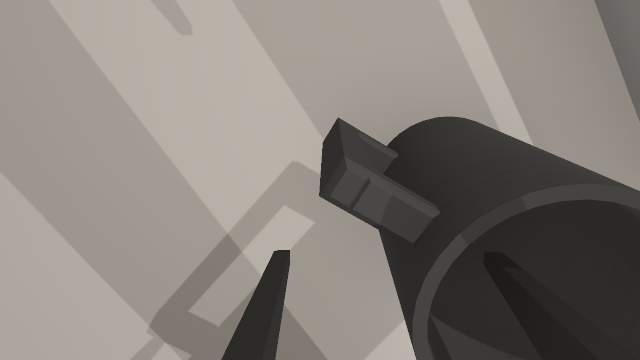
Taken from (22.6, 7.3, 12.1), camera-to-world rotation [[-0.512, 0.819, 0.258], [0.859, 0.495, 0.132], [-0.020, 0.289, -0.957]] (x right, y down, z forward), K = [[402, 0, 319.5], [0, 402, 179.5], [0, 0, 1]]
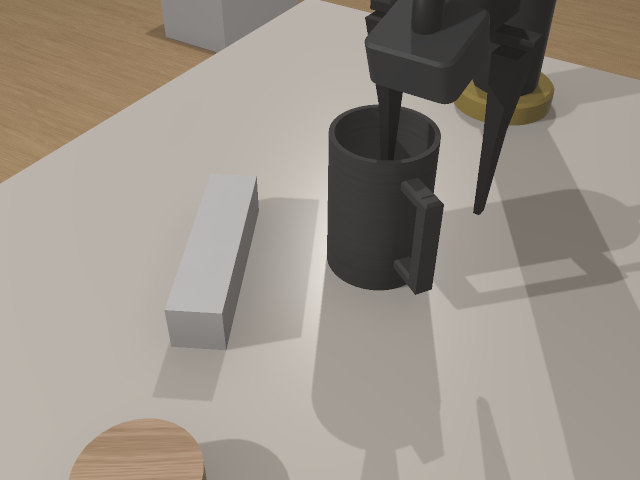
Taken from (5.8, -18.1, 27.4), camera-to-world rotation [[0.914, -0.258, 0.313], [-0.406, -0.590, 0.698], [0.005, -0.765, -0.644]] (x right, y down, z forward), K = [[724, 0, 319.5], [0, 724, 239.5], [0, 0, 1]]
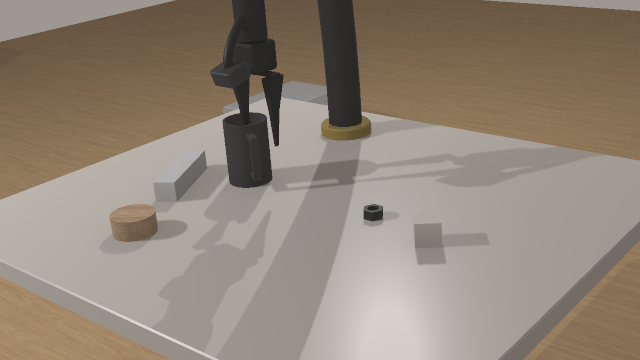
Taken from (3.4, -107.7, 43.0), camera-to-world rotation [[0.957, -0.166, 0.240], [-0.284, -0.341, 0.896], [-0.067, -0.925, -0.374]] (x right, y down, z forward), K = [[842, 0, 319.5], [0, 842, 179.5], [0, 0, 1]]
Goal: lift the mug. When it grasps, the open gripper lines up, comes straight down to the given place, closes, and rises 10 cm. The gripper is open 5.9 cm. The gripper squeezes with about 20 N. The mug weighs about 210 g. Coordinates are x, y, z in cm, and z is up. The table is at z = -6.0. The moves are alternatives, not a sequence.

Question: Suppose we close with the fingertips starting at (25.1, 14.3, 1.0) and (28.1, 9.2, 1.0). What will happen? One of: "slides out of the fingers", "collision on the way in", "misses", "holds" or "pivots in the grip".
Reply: holds

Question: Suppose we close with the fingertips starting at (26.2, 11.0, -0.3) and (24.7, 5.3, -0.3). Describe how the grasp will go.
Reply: A finger hits the mug on the way in.

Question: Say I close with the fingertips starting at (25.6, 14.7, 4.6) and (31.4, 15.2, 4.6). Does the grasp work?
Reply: No

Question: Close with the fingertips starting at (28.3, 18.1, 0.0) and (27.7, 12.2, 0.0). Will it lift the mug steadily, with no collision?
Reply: No.

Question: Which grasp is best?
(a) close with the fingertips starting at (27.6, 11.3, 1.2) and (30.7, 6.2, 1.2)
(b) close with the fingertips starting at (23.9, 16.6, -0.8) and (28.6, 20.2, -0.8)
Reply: (b)

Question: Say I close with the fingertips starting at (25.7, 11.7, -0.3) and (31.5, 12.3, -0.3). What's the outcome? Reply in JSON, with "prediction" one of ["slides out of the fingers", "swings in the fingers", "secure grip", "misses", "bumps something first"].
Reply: {"prediction": "bumps something first"}
